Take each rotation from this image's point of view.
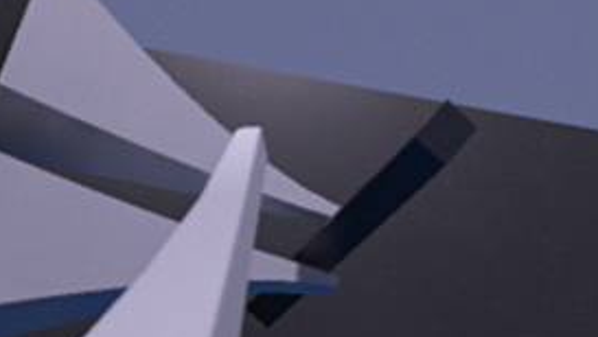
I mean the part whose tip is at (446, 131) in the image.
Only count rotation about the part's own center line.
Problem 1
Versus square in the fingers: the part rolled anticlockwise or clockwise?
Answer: Clockwise

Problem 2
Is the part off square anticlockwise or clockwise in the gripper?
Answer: Clockwise
